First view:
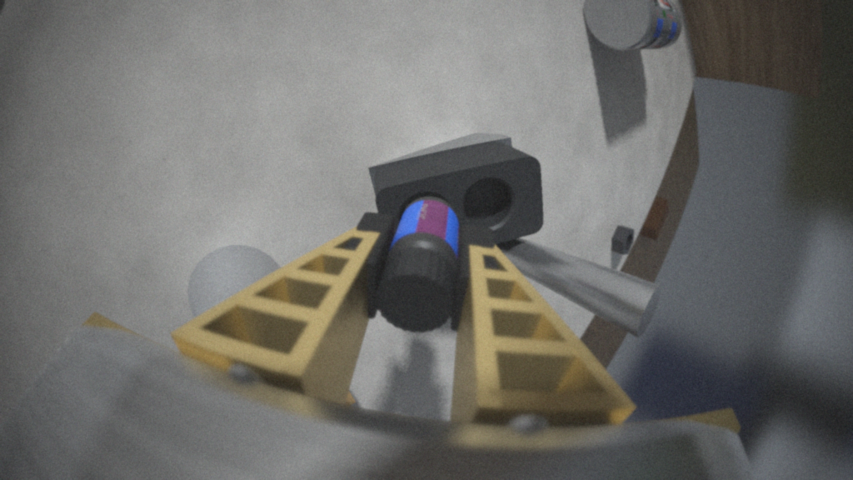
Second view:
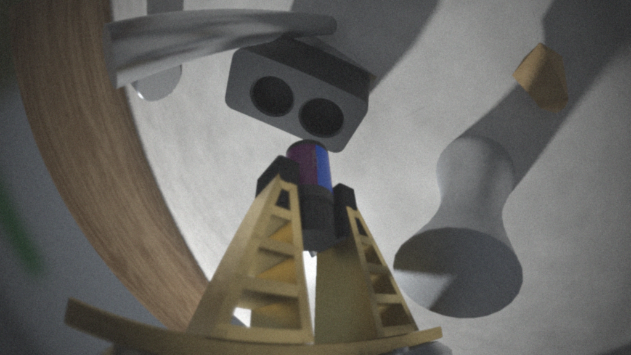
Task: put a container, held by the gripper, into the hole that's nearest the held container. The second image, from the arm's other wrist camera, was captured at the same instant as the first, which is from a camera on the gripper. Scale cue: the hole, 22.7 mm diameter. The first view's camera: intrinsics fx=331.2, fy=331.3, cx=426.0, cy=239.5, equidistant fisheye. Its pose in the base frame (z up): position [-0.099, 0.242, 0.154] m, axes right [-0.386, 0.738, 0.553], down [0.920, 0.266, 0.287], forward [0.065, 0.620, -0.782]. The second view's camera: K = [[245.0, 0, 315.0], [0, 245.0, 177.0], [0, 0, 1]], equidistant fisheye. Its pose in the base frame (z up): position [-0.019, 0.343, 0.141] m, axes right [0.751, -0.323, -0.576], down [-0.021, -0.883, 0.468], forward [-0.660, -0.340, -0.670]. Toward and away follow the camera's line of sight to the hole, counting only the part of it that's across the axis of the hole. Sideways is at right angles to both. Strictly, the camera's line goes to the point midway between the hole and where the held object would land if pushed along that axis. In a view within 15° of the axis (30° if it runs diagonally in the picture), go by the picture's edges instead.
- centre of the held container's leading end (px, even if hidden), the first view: (430, 220)
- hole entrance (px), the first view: (425, 220)
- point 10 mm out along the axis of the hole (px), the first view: (429, 229)
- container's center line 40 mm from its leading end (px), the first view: (417, 290)
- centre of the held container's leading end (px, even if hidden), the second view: (306, 152)
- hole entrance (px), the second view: (321, 118)
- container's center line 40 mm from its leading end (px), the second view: (309, 226)
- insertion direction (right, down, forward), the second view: [0.21, -0.70, 0.68]
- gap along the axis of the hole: 20 mm
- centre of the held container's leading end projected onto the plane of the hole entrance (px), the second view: (315, 129)
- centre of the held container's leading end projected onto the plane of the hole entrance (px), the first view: (422, 202)
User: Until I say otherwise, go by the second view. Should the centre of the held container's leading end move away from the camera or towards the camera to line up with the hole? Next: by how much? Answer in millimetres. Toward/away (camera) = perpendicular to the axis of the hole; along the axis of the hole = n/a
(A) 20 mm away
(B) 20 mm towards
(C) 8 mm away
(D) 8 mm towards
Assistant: D
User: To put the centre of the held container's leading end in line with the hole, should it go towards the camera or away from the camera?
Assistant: towards
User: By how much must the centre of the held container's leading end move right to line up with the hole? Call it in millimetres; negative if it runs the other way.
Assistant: +1
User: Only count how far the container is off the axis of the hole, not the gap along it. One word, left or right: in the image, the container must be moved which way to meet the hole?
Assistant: right
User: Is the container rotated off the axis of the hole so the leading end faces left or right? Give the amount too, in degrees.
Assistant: left, 15°
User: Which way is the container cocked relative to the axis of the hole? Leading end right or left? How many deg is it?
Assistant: left, 15°
